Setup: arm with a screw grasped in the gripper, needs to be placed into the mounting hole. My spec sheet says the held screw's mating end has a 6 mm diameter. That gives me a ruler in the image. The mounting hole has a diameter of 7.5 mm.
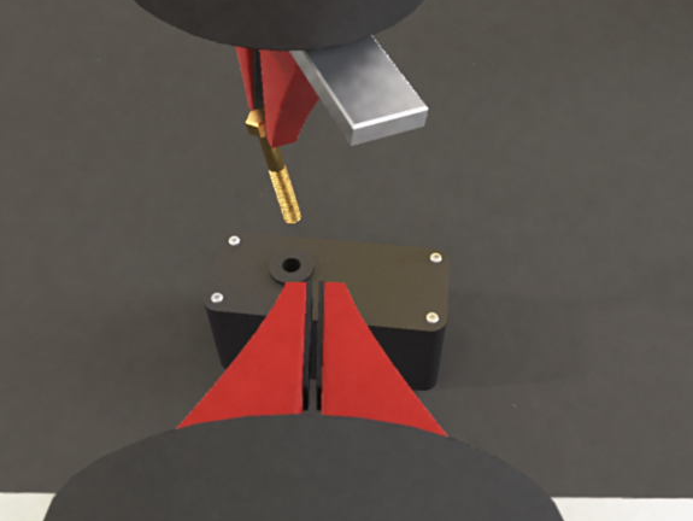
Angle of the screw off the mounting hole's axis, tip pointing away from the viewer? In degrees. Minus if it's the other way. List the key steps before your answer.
If it were straight, the screw would be seen about 44° from end-on
It's seen about 50° from end-on
Its back end leans 50 - 44 = 6° away from the viewer, so its tip points toward the viewer
So: -6
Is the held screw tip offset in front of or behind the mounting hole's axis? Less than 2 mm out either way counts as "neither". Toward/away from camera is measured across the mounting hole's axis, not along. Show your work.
Tip at [292, 218], mounting hole at [291, 265]
Gap along the axis ≈ 26.9 mm
Pushed straight in, it lands at [297, 265]
Its miss has a component of 1.2 px toward the viewer
Scale that way ≈ 1.96 px/mm
Offset = 1.2 / 1.96 = 0.6 mm
So: neither
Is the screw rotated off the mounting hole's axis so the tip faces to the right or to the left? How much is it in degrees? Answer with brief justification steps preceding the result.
Tip at [292, 218]
30 mm back along its center line: [272, 151]
If it were straight, that would be at [286, 155]
The difference has a component of 13.7 px to the left
At about 3.01 px/mm, that's 13.7 / 3.01 = 4.6 mm
Its back end leans asin(4.6 / 30) = 9° that way, so its tip points to the right
So: right, 9 degrees
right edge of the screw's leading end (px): [300, 216]
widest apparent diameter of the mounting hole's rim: 19 px
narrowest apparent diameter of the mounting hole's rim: 15 px
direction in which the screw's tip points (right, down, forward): [0.19, 0.70, 0.69]
